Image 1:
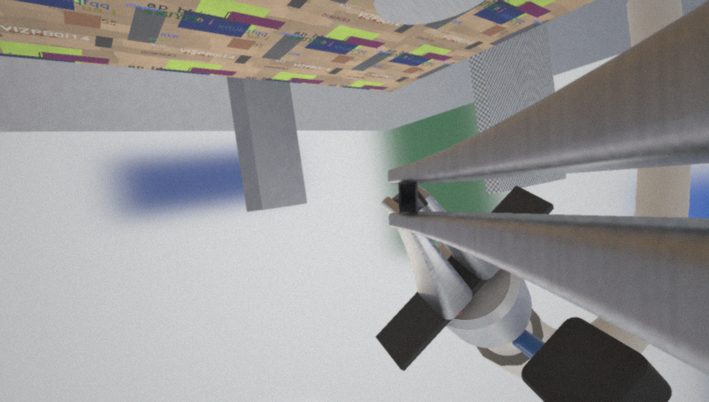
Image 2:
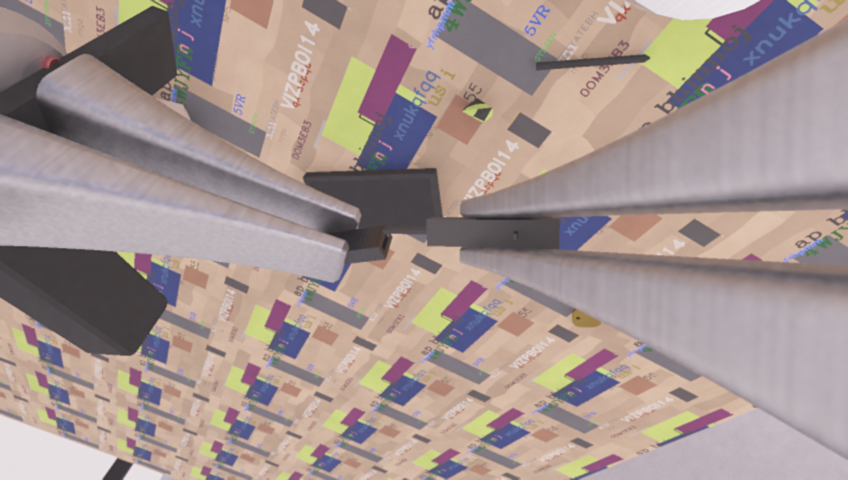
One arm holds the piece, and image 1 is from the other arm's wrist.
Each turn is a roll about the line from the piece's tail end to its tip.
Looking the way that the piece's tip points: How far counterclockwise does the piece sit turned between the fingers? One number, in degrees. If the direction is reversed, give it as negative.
7
